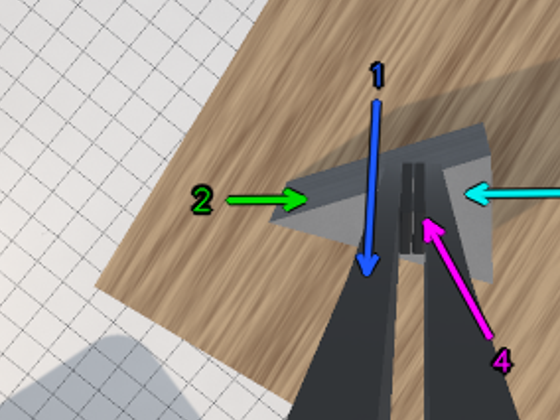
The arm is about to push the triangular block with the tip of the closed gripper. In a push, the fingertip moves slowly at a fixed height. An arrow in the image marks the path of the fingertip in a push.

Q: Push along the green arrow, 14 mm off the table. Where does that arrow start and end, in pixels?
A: From (229, 200) to (302, 199)

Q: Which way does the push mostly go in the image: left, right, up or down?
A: right

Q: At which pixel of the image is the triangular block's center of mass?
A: (417, 199)

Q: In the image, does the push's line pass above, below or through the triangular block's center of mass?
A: Through it

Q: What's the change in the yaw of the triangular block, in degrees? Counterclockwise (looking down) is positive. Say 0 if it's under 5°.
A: 0
